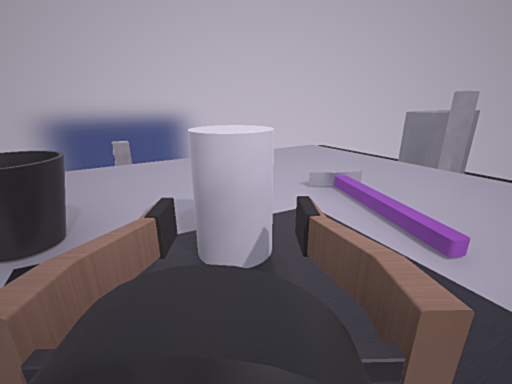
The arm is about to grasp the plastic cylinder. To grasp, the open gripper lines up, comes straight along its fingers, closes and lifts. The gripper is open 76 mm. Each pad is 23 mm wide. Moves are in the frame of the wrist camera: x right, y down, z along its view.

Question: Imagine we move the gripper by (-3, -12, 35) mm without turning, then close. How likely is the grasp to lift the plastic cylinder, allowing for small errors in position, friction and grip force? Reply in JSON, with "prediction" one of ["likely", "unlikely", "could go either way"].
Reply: {"prediction": "likely"}
